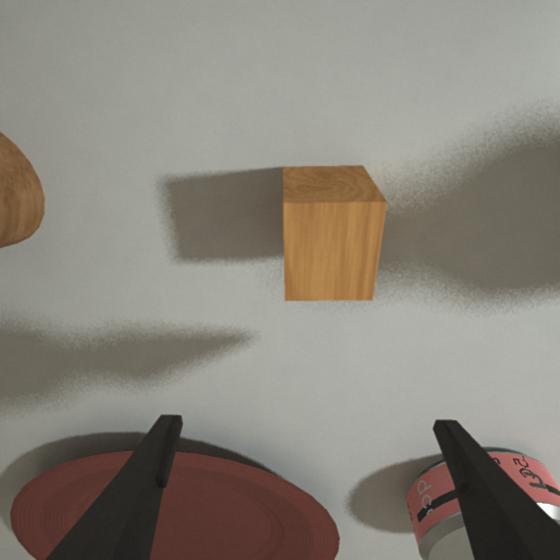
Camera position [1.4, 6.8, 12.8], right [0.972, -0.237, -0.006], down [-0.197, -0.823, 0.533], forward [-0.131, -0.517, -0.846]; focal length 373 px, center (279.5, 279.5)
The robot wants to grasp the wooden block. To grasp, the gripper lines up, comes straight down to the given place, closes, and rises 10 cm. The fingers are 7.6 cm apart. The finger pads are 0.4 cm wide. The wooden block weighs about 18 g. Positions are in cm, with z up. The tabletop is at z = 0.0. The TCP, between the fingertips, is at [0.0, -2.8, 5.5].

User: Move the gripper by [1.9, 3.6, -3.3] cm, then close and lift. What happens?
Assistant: It's held firmly, and lifts cleanly.
